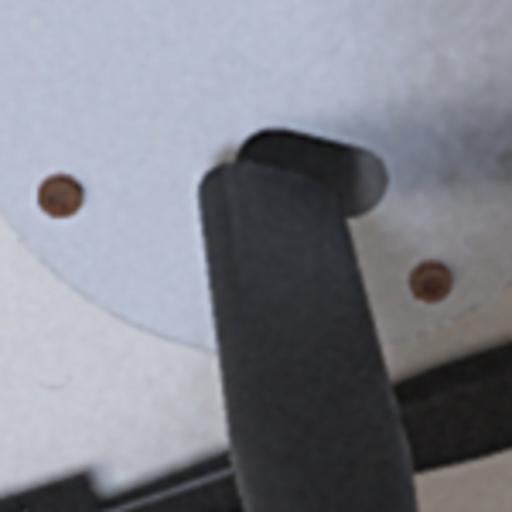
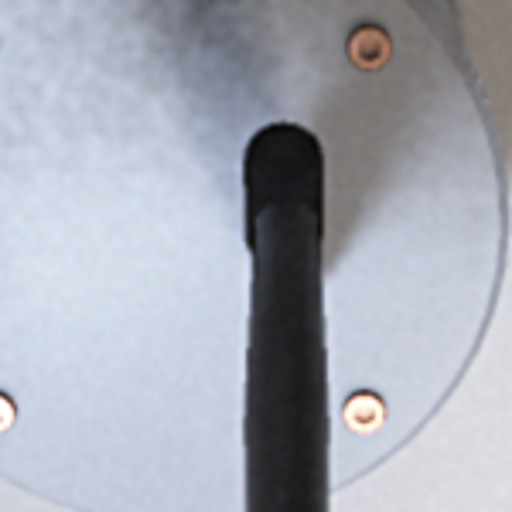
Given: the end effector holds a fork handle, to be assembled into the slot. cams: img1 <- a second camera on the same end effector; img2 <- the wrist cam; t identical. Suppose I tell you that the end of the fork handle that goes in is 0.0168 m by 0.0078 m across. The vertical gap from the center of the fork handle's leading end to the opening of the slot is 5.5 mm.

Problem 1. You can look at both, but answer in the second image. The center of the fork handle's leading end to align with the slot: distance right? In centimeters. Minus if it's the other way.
-0.04
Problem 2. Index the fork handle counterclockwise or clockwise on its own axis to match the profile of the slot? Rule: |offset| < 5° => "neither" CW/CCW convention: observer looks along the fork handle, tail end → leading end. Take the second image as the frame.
neither
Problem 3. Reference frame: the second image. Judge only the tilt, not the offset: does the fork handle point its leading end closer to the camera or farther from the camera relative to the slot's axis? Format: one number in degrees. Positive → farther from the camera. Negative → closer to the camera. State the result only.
0
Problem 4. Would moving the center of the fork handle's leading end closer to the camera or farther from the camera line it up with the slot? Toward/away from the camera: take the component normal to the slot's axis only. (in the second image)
Closer
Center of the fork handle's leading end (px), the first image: (267, 186)
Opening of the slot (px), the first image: (311, 173)
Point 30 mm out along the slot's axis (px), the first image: (343, 301)
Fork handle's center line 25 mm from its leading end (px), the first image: (289, 295)
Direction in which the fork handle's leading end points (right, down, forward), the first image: [-0.13, -0.50, 0.86]
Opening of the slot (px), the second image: (283, 197)
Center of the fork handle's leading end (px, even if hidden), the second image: (286, 259)
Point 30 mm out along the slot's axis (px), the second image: (283, 286)
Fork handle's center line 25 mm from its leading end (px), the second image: (286, 339)
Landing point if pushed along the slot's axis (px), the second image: (286, 243)
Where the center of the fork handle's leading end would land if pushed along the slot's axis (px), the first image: (263, 164)
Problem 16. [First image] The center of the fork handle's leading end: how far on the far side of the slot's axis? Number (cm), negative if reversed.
-0.25
